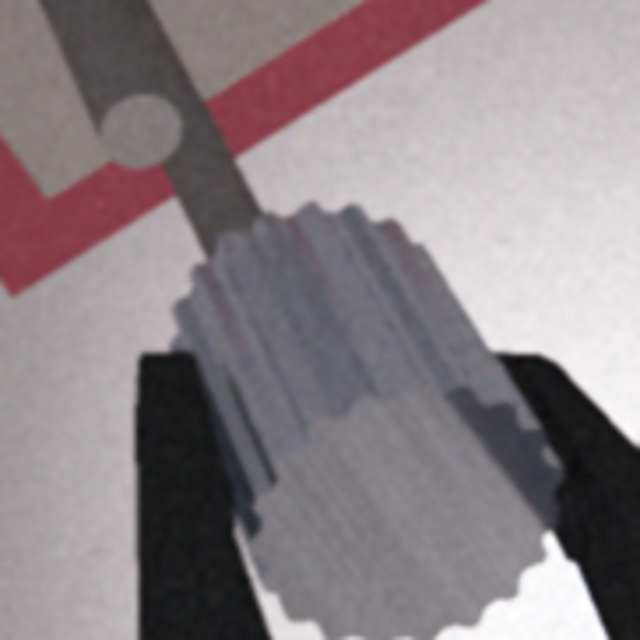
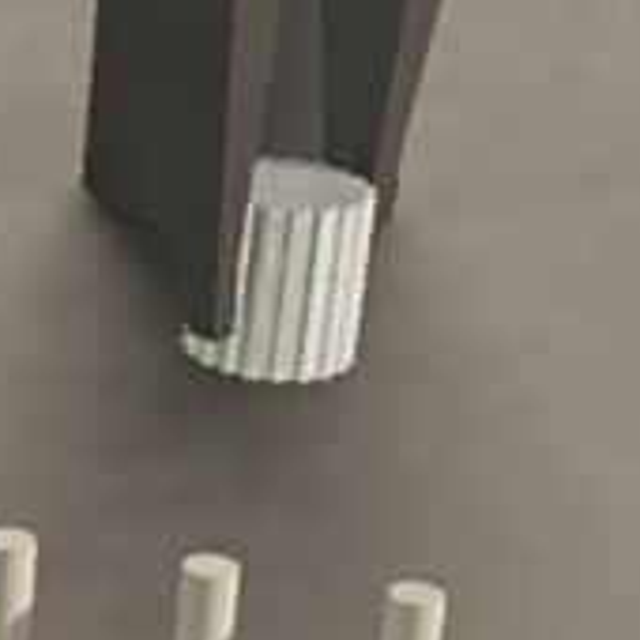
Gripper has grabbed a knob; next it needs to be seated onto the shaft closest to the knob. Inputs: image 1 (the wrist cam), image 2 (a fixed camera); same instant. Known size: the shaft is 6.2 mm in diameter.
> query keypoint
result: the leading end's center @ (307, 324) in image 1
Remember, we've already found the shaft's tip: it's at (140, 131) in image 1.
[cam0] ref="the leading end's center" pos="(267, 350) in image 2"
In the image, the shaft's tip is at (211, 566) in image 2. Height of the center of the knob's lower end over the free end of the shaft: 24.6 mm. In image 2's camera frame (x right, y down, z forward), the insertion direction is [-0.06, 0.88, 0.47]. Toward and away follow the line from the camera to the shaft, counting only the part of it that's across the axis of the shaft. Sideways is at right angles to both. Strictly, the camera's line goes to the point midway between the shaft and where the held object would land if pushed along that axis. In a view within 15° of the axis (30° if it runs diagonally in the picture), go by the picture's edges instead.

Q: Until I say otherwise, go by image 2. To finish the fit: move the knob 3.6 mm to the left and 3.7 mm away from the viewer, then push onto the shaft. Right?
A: No. That move goes the wrong way. Move the knob 3.6 mm to the left and 3.7 mm toward the viewer. Then push it straight on.
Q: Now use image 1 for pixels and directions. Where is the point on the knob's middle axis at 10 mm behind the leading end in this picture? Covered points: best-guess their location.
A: (357, 422)
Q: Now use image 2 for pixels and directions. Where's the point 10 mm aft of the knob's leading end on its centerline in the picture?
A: (278, 263)
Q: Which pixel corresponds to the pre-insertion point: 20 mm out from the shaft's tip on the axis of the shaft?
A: (229, 398)
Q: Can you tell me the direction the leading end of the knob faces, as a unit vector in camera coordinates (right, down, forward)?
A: [-0.06, 0.87, 0.48]
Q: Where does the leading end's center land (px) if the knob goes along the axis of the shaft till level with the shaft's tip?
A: (244, 556)
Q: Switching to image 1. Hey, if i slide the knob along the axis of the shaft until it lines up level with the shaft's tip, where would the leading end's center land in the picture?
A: (206, 135)
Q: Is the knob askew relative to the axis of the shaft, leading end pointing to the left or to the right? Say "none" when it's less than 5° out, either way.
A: none
